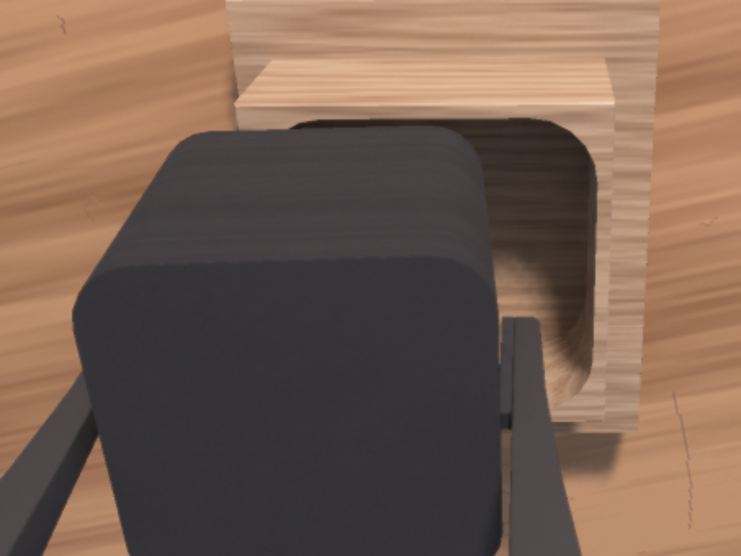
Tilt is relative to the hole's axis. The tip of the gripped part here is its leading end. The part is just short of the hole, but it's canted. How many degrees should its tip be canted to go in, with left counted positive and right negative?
-5°
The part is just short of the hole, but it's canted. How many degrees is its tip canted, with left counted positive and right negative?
+5°
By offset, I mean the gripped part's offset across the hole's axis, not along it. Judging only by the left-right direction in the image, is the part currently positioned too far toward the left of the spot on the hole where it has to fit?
Yes
